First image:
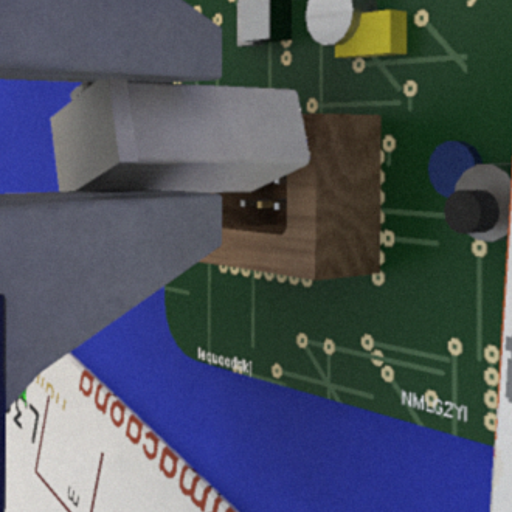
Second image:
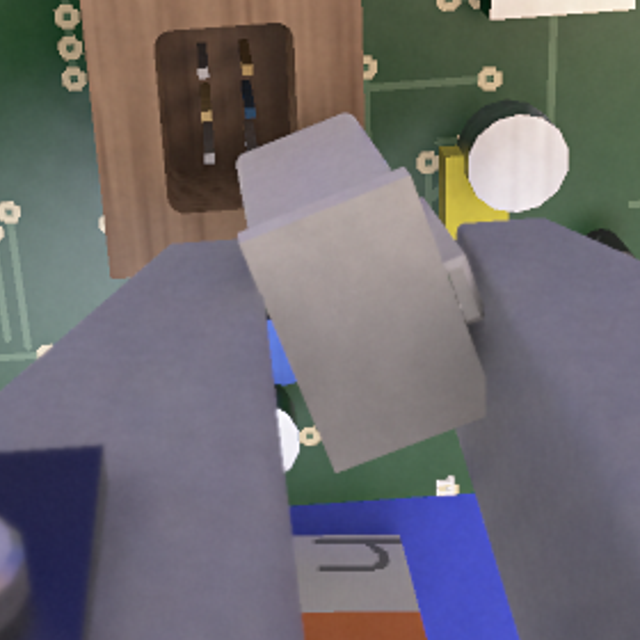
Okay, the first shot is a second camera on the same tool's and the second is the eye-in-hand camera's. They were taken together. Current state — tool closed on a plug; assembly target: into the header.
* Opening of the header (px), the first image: (249,192)

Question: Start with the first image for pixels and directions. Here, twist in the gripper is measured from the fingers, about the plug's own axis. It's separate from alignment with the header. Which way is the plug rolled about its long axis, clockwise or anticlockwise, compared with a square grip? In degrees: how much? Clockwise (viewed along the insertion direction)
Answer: Anticlockwise, 18 degrees
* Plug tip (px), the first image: (273,142)
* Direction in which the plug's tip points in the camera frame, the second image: [-0.02, -0.31, 0.95]

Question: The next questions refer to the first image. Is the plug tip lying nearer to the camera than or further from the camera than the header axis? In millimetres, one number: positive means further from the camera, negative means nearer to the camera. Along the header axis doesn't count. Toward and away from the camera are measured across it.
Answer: -7

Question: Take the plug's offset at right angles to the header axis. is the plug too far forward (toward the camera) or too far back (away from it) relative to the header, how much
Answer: too far forward, 7 mm
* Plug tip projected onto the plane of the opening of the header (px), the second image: (321,203)

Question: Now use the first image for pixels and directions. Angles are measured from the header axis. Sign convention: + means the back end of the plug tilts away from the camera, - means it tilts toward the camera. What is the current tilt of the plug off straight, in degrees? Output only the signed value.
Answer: +5
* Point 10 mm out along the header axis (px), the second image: (233,166)

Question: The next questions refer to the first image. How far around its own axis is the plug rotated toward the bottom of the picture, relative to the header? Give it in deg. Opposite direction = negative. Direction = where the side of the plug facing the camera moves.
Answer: -18

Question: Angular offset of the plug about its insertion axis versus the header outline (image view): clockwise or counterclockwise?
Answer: counterclockwise
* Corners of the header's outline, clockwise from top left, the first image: (215,152), (287,154), (286,235), (215,227)
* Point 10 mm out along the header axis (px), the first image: (182,194)
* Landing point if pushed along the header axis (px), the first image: (287,142)
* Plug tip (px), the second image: (323,214)

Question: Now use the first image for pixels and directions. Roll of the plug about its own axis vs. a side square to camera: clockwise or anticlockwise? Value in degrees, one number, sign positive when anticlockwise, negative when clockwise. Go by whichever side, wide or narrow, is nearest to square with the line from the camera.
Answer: 19
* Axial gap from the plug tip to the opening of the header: 2 mm
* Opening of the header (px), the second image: (229,120)

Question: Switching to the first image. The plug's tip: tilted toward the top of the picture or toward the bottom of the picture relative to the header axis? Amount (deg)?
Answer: Down, 1 degree

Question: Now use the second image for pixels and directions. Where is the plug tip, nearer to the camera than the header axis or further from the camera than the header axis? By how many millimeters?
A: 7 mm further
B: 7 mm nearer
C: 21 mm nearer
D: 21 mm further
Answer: A

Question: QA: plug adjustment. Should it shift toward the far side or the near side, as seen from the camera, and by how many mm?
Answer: Near side, 7 mm
